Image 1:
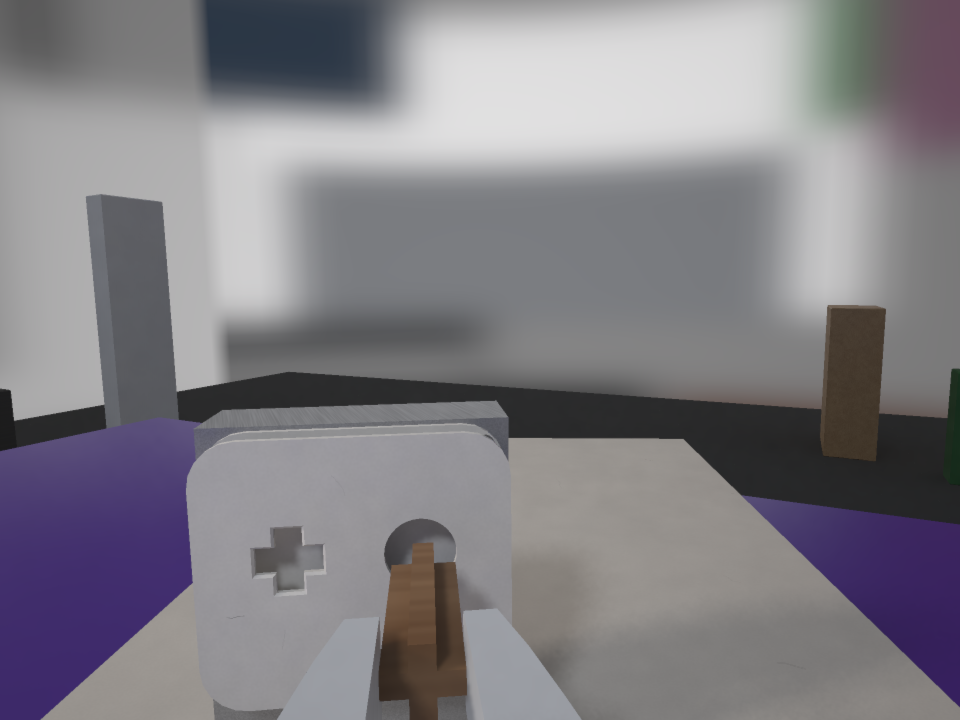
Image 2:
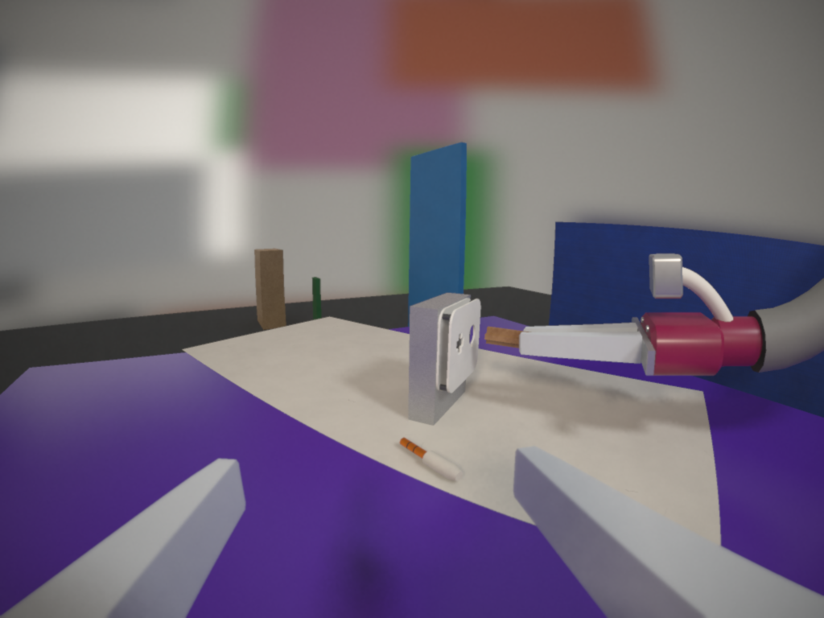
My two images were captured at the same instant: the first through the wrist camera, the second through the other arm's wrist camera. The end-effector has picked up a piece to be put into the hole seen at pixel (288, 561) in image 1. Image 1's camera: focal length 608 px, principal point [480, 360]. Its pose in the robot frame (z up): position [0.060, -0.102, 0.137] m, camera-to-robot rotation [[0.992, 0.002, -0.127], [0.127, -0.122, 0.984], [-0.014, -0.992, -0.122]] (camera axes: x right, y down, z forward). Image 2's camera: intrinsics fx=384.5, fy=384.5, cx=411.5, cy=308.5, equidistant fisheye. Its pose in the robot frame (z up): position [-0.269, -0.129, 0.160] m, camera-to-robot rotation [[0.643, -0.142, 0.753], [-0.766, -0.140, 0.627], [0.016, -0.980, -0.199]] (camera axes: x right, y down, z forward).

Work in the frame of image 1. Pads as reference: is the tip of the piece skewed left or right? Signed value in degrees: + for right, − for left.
1

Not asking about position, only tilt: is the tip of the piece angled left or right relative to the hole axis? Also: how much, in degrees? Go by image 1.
Right, 1°

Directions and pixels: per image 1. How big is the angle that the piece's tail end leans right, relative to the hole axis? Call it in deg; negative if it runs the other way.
-1

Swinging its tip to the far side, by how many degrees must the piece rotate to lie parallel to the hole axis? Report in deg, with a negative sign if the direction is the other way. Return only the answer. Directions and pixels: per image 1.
1

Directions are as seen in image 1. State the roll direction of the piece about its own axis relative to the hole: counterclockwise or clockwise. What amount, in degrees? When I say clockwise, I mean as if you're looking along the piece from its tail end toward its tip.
0°

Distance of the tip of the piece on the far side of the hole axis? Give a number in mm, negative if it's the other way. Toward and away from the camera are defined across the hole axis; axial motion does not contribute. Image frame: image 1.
-9.2

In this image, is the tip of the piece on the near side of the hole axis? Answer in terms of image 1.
Yes
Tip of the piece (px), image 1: [423, 573]
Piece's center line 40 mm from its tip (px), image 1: [422, 685]
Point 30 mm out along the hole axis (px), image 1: [258, 627]
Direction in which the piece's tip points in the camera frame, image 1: [-0.09, -0.13, 0.99]
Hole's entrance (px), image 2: [460, 343]
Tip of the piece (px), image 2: [487, 334]
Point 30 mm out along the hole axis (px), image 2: [494, 348]
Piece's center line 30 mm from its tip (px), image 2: [519, 339]
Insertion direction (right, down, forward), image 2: [-0.90, -0.10, 0.43]
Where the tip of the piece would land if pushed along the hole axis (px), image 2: [472, 332]
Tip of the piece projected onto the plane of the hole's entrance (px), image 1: [422, 547]
